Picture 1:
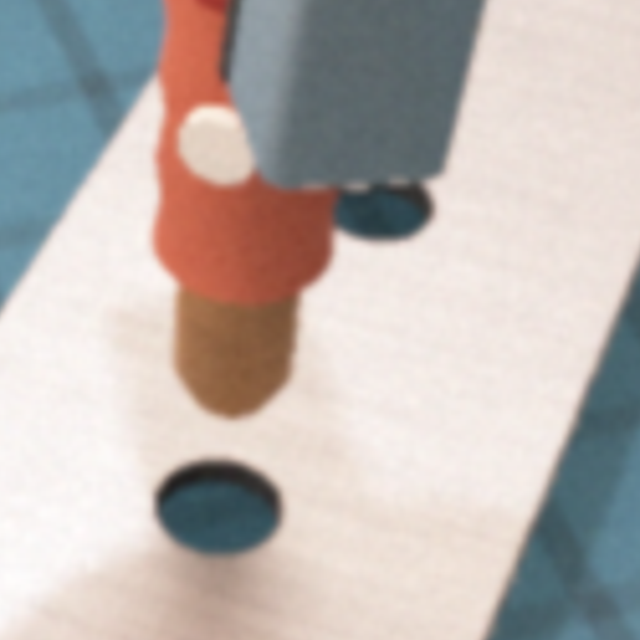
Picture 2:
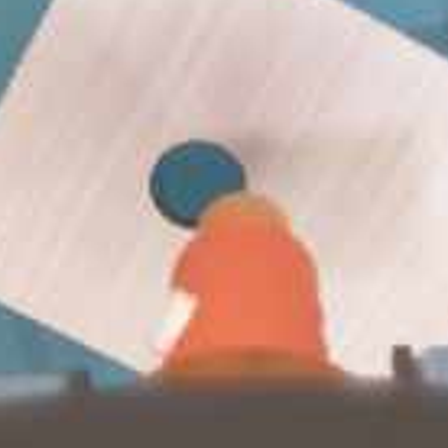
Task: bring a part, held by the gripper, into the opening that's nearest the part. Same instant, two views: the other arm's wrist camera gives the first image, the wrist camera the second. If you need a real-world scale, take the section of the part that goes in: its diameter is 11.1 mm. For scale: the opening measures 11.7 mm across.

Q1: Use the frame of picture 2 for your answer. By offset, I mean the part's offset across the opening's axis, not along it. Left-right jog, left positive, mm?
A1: 6 mm
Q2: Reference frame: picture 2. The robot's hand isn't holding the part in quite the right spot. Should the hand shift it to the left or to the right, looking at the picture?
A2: It should shift it to the left.
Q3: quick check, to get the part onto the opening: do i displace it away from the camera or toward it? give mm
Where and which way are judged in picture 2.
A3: toward the camera, 1 mm
